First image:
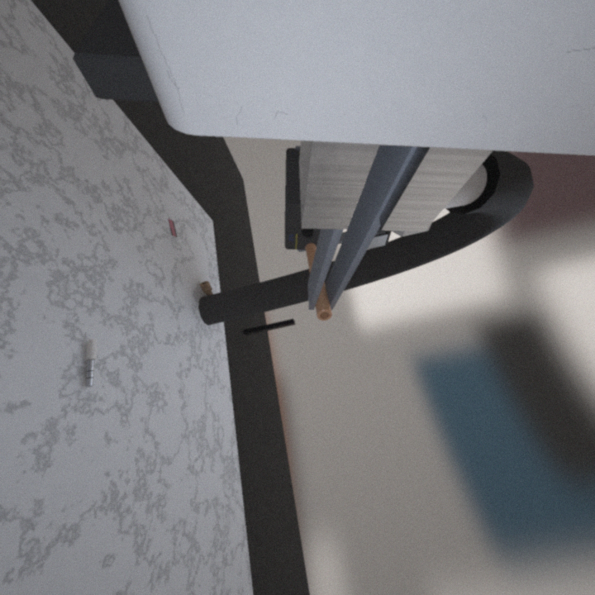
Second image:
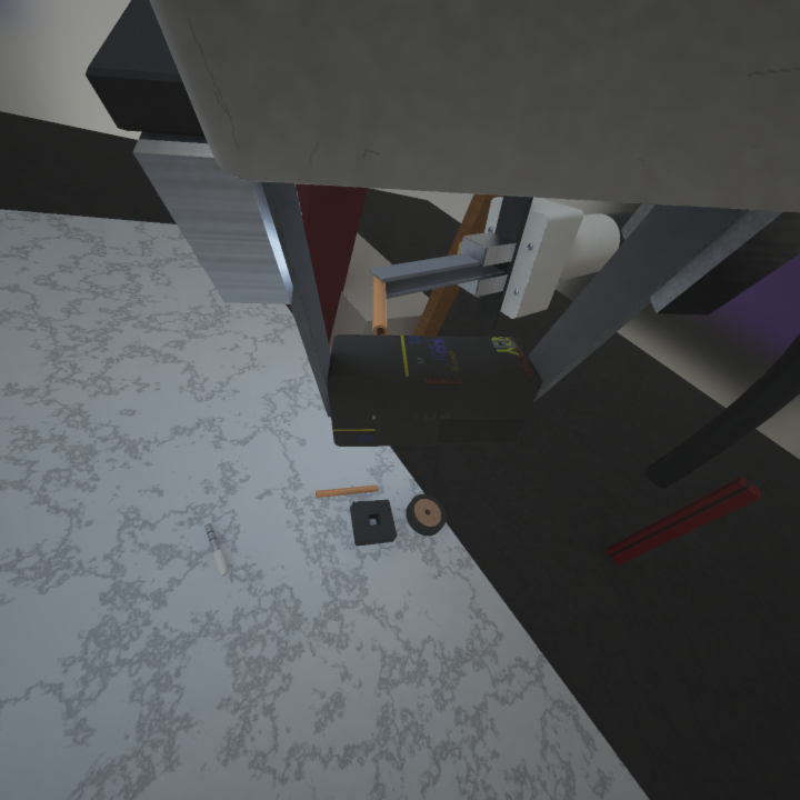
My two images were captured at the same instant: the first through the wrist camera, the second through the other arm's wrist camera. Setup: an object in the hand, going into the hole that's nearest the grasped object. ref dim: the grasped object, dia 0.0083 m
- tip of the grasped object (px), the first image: (310, 247)
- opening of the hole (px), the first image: (307, 232)
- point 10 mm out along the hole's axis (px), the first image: (308, 237)
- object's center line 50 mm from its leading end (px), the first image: (318, 285)
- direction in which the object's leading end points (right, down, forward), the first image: [-0.06, -0.63, 0.77]
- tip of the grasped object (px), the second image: (380, 331)
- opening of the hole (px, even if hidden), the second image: (377, 367)
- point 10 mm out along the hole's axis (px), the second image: (377, 355)
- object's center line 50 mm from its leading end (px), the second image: (379, 290)
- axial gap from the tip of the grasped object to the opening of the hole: 31.7 mm
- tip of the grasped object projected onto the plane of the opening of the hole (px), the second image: (381, 368)
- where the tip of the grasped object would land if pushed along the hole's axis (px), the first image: (307, 230)
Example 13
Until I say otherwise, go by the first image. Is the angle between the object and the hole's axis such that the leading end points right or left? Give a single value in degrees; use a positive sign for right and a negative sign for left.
0
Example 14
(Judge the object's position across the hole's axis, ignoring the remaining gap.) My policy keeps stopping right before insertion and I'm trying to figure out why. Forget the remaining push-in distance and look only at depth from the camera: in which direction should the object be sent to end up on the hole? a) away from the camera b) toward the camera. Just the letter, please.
a
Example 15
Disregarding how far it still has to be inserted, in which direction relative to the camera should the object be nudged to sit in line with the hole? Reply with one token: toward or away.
away
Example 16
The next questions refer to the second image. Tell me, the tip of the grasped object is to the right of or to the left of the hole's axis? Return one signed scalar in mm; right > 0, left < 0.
1.9
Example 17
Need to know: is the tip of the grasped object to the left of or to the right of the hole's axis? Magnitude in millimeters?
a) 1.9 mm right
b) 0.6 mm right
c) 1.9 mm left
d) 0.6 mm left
a
